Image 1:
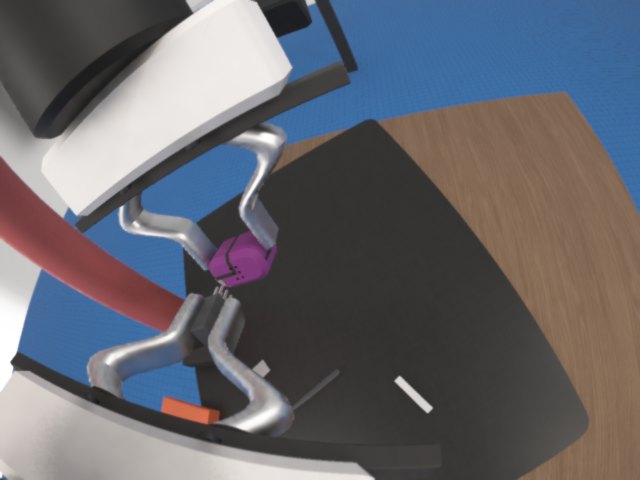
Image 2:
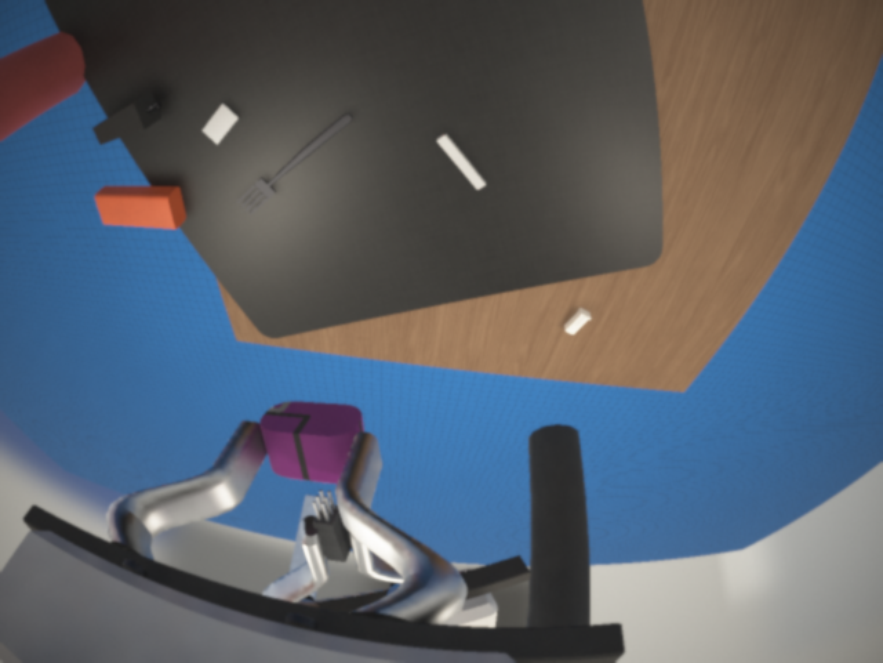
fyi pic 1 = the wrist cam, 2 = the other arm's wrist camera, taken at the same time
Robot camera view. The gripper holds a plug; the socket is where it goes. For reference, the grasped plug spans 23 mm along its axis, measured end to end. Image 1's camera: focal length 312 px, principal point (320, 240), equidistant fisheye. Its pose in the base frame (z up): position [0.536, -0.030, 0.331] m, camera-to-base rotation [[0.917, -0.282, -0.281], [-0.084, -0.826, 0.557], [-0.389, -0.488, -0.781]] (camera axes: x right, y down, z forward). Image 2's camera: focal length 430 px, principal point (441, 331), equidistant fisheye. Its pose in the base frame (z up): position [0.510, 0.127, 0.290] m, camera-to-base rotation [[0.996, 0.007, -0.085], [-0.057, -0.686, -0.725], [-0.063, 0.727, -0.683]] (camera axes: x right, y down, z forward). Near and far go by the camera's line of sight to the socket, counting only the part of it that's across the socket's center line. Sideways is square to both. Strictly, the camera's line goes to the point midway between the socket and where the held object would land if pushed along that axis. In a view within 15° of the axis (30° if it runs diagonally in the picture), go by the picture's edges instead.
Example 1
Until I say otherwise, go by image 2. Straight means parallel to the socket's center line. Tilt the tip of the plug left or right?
Right

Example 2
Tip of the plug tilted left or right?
Left

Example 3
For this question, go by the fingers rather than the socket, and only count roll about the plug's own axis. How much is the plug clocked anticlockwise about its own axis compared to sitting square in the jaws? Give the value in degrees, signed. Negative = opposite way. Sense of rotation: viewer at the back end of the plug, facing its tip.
+26

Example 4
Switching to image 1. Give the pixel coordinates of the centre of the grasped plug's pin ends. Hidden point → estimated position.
(224, 291)

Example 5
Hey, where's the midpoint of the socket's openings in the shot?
(236, 273)

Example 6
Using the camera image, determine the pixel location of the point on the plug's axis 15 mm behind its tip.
(212, 320)

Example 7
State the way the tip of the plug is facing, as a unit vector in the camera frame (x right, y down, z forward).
[0.03, -0.49, 0.87]

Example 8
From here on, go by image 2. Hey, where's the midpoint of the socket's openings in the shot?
(320, 467)

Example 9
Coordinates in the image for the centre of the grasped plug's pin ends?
(321, 496)

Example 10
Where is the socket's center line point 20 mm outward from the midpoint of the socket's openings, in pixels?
(332, 521)

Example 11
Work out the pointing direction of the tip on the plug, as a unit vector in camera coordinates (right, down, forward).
[-0.10, -0.94, -0.33]

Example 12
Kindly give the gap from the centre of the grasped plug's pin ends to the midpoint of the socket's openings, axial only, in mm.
10.5

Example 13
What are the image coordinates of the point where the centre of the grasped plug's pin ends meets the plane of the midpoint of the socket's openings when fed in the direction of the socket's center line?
(314, 467)

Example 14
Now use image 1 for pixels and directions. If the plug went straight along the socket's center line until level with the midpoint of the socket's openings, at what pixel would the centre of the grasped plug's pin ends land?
(233, 274)
